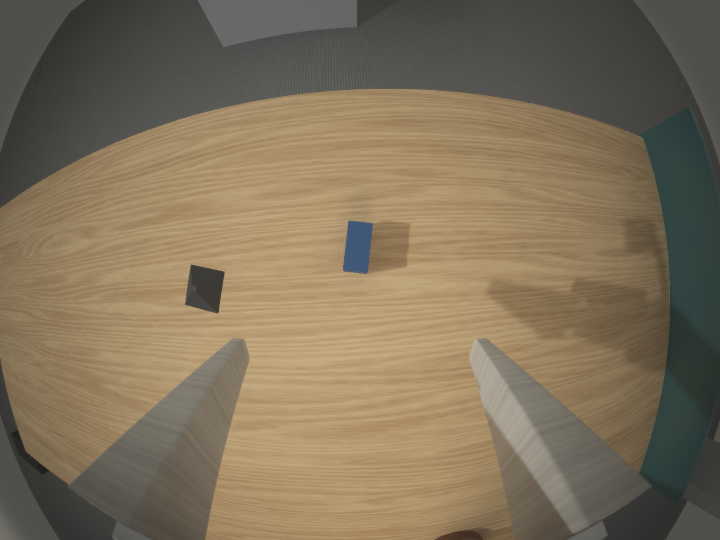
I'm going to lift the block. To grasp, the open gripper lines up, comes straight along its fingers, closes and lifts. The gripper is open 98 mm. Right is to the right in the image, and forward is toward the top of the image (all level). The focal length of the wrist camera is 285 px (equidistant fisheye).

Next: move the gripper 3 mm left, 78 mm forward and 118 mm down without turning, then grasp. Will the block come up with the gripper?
Yes.

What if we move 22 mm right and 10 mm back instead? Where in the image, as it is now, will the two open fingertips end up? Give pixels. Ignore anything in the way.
(297, 373) and (513, 365)

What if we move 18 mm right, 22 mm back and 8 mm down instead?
(292, 391) and (495, 384)

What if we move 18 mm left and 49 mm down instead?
(250, 330) and (412, 332)

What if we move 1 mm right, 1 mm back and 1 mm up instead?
(249, 351) and (474, 350)

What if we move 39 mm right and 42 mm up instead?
(321, 387) and (602, 358)

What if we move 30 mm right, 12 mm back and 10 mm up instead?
(310, 386) and (537, 372)

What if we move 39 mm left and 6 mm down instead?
(182, 339) and (381, 349)

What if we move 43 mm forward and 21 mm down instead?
(262, 254) and (456, 254)
